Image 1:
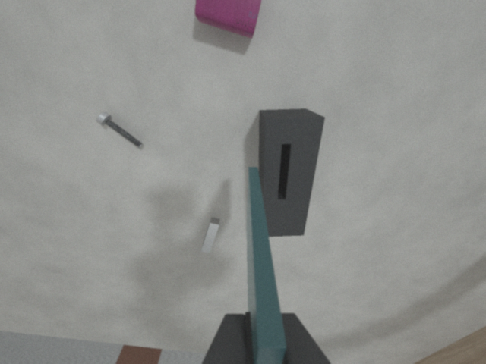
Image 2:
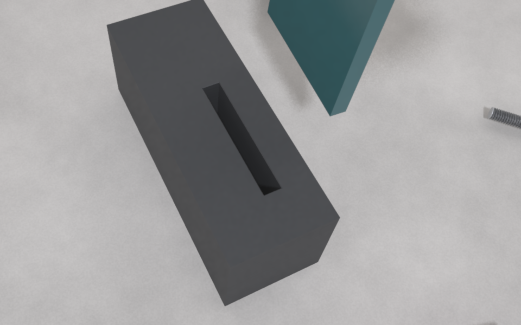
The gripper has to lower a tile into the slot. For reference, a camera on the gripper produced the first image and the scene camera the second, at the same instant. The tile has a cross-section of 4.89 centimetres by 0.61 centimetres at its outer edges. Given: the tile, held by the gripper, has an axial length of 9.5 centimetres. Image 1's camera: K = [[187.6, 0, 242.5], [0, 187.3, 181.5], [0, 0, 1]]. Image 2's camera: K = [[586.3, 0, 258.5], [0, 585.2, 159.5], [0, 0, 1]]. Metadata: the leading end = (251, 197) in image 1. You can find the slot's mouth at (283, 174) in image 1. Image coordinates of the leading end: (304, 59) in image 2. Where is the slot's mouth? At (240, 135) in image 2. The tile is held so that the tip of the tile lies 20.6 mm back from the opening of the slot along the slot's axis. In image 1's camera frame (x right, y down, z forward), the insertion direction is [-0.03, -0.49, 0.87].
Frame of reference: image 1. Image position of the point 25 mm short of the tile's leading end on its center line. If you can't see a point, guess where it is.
(252, 220)
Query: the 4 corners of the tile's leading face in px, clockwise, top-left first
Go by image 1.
(248, 166), (257, 166), (254, 224), (246, 224)
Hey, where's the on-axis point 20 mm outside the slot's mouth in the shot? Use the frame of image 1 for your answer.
(290, 187)
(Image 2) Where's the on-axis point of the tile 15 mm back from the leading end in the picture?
(313, 29)
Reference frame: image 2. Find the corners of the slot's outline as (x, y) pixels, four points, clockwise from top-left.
(202, 87), (219, 82), (281, 187), (264, 195)
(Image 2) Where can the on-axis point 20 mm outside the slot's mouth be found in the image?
(244, 102)
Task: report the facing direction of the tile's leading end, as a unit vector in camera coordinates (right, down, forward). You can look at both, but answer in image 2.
[-0.13, 0.51, 0.85]
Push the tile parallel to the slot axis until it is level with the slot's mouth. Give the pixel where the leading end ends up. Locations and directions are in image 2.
(295, 95)
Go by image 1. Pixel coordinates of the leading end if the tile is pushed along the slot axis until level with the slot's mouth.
(249, 183)
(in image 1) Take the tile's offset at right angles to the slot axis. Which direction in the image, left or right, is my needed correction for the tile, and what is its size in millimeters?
Right, 28.3 mm
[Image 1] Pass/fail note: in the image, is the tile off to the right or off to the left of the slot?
Off to the left
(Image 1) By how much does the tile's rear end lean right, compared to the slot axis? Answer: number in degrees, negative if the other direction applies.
-1
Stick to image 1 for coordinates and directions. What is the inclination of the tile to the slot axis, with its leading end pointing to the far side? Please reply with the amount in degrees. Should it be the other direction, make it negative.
1
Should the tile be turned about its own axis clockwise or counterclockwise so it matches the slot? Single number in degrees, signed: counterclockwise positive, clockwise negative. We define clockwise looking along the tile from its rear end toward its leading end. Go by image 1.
3
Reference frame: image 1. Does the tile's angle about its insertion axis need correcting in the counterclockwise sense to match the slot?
Yes.
